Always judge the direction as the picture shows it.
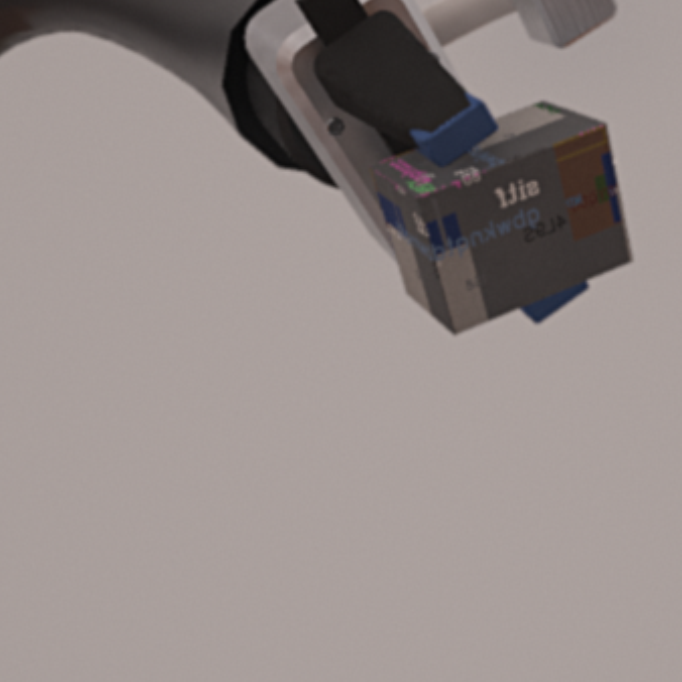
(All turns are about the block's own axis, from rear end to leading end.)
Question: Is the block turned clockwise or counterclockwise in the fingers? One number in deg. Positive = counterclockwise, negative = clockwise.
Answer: -16.0

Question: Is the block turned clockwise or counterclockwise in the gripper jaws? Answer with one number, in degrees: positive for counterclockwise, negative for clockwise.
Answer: -16.0
